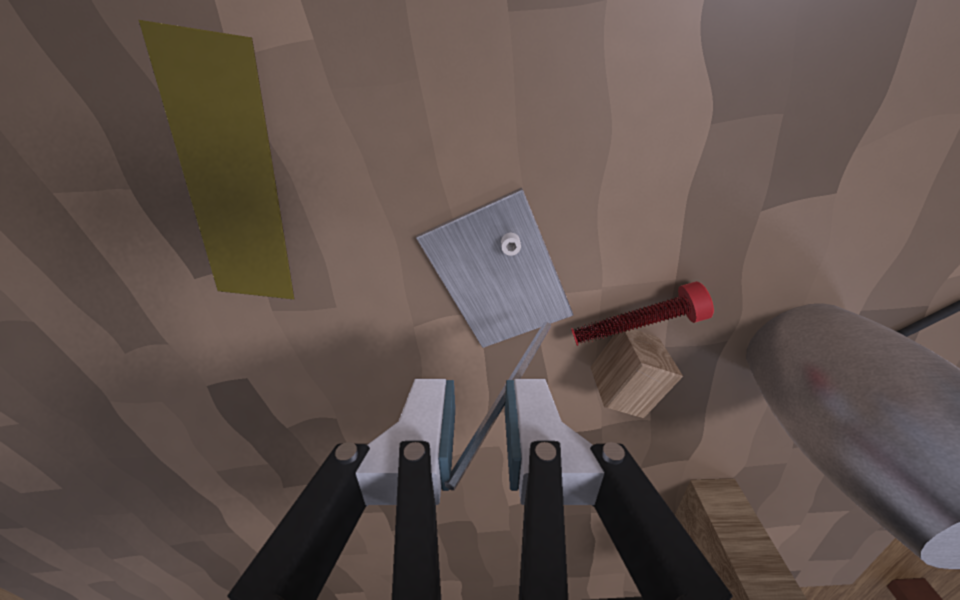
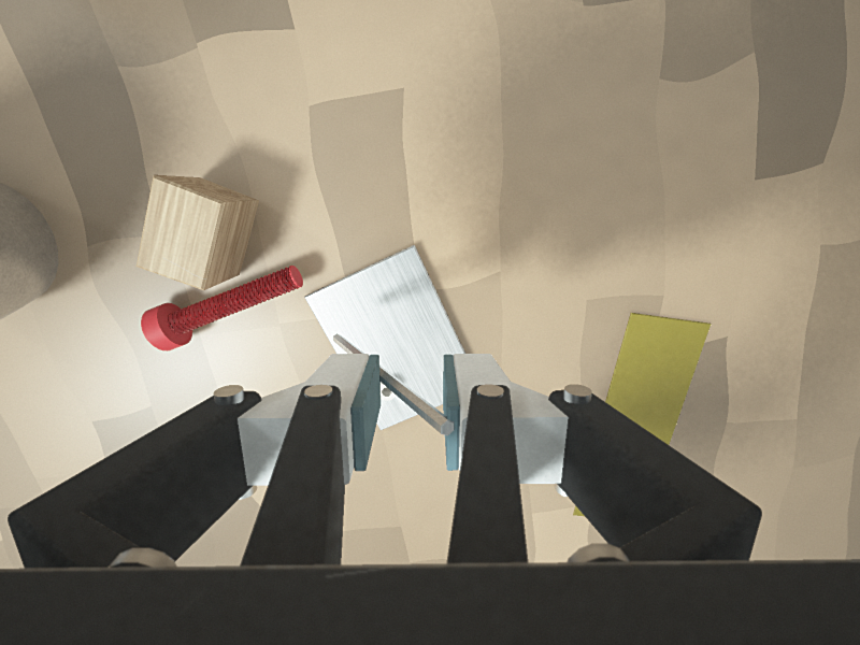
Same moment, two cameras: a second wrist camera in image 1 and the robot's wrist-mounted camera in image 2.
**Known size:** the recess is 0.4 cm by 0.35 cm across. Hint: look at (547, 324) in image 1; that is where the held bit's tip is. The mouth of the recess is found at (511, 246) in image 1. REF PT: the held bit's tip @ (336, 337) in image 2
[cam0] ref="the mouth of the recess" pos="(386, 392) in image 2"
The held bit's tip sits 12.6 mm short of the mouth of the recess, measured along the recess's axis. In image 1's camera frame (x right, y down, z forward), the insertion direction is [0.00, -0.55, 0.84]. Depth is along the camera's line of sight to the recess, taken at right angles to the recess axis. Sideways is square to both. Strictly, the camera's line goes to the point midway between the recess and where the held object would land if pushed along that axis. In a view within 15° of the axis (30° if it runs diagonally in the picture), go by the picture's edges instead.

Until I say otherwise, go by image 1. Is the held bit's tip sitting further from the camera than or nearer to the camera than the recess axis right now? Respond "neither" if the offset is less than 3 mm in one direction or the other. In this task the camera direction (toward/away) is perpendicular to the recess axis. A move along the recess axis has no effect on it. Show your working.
Image 1: tip at (547, 324), recess at (511, 246)
Image 2: tip at (336, 337), recess at (386, 392)
Let g be the gap along the axis, d the offset away from image 1's camera, and s the offset to the right in image 1
s ≈ 6.8 mm
In image 1 it looks 29.8 mm out along the axis: 0.43 g + 0.9 d - 0.05 s = 29.8
In image 2 it looks -13.2 mm out along the axis: 0.46 g - 0.79 d + 0.4 s = -13.2
Solving: g = 12.6 mm, d = 27.5 mm
Answer: further

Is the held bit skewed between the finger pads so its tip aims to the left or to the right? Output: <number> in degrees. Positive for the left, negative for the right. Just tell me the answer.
-28
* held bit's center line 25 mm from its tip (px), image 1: (519, 370)
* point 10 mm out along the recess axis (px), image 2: (383, 405)
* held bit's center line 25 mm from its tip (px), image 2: (364, 360)
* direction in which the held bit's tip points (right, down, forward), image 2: [-0.49, -0.20, 0.85]
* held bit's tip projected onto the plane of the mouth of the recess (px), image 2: (344, 325)
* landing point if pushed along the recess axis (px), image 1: (542, 305)

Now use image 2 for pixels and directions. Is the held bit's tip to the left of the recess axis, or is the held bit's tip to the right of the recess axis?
left

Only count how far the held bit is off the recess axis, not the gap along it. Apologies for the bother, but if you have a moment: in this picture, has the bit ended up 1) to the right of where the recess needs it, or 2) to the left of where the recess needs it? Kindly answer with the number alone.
2
